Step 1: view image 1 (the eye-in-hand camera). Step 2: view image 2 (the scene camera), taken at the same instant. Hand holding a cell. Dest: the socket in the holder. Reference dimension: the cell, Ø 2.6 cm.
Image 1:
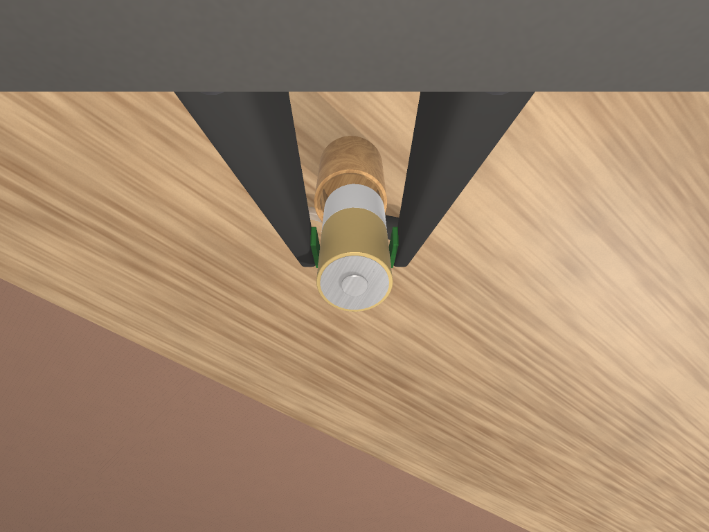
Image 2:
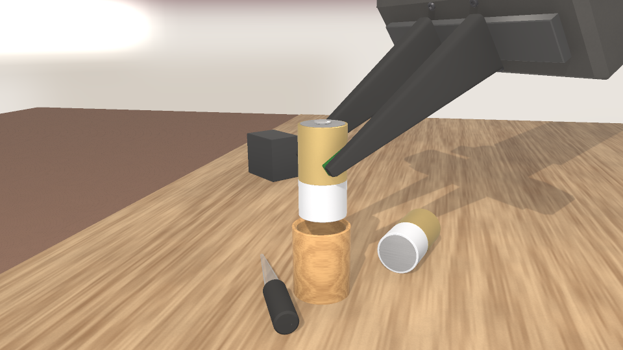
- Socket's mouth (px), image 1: (350, 203)
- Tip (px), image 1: (354, 211)
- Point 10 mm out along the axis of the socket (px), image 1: (350, 215)
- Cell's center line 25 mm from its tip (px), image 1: (354, 243)
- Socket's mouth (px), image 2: (321, 224)
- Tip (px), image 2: (322, 214)
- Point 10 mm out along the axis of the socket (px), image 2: (321, 207)
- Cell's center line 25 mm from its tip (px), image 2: (322, 169)
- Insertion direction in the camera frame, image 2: [0.01, 0.96, 0.27]
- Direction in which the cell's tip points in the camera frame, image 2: [0.01, 0.96, 0.27]
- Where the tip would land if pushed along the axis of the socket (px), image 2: (322, 225)
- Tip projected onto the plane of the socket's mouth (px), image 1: (354, 203)
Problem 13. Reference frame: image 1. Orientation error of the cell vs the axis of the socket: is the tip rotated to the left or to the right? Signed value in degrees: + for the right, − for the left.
0
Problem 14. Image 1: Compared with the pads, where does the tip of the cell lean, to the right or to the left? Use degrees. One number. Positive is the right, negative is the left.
0
